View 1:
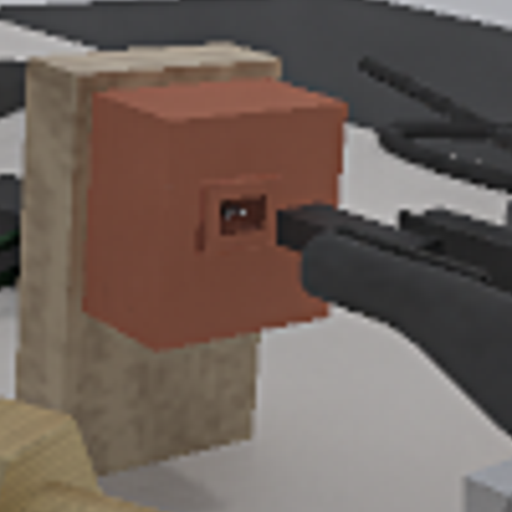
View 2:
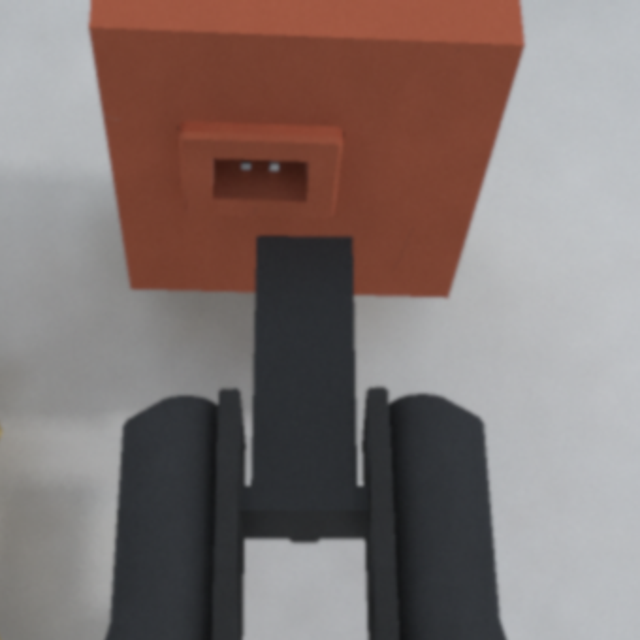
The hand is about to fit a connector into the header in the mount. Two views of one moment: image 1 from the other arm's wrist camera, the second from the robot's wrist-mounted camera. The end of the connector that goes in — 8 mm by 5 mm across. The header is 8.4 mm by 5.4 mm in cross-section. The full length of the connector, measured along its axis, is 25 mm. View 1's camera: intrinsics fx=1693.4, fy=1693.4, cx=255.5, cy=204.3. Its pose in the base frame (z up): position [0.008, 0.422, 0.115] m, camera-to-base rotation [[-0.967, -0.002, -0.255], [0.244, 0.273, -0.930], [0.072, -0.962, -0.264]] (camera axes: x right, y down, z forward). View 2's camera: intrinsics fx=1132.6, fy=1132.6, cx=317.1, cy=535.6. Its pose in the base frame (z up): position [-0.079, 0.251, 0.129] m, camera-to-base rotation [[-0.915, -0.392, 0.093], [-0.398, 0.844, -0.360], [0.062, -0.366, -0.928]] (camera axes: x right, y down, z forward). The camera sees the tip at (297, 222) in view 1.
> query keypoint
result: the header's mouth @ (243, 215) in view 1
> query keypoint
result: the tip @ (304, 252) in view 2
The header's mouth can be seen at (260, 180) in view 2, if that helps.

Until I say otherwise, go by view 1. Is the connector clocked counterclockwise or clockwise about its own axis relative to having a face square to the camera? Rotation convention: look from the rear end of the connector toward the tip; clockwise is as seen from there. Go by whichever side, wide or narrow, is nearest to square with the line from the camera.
Counterclockwise

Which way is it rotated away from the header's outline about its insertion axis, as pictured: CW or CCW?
CCW

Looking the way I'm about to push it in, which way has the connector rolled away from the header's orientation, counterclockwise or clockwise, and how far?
Counterclockwise, 3°.

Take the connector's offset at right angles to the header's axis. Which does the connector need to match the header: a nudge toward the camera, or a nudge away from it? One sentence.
It needs a nudge toward the camera.

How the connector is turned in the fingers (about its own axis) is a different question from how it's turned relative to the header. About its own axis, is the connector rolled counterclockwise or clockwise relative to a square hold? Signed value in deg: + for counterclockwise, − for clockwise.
0

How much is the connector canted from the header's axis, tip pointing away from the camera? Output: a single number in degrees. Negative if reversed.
1
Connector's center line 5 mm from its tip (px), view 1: (319, 230)
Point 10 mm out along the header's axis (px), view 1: (286, 233)
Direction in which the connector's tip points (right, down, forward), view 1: [-0.61, -0.22, 0.76]
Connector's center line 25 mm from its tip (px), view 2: (304, 521)
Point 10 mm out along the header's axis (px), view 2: (259, 277)
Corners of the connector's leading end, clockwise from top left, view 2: (256, 233), (352, 233), (350, 270), (258, 270)
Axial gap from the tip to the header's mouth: 7.8 mm
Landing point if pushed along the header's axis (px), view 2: (304, 177)
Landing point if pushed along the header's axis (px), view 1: (263, 208)
